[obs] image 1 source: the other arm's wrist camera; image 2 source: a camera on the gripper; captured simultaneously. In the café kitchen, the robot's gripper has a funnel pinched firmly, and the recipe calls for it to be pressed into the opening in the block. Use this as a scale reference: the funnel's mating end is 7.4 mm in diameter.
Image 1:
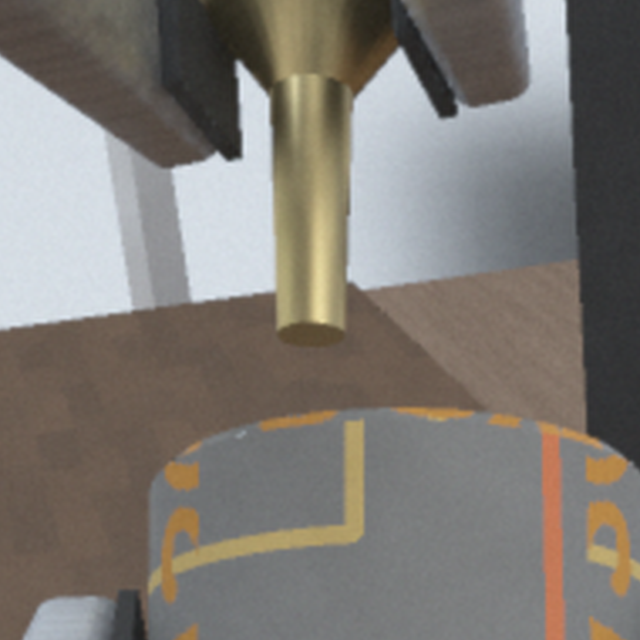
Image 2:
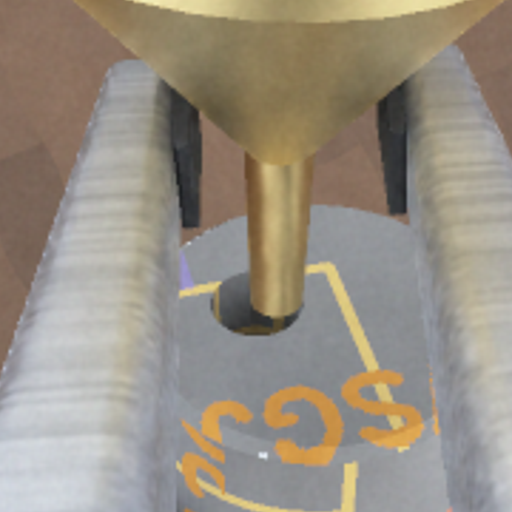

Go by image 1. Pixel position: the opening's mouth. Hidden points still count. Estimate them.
(330, 499)
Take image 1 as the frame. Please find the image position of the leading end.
(311, 335)
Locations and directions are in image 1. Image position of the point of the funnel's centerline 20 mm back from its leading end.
(311, 119)
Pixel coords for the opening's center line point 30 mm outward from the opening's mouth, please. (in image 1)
(330, 191)
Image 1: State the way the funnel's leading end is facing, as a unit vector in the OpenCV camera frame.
[0.02, 0.98, -0.17]
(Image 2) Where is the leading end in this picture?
(276, 298)
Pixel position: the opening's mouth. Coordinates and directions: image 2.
(256, 303)
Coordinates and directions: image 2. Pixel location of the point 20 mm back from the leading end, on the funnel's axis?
(279, 159)
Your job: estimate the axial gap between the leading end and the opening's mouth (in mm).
11.4
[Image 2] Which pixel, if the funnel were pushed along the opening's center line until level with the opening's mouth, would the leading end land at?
(274, 368)
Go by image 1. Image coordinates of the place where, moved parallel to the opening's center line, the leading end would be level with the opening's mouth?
(311, 462)
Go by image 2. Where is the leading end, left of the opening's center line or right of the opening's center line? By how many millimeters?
2.3 mm right
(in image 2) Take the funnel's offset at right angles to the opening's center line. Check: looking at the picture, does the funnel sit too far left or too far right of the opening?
Too far right
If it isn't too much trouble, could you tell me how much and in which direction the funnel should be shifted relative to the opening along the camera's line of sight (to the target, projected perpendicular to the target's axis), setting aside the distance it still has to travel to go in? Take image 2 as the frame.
10.8 mm away from the camera
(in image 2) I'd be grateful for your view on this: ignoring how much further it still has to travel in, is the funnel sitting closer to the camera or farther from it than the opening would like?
closer
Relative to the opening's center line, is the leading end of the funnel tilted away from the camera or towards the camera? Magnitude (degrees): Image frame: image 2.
0 degrees
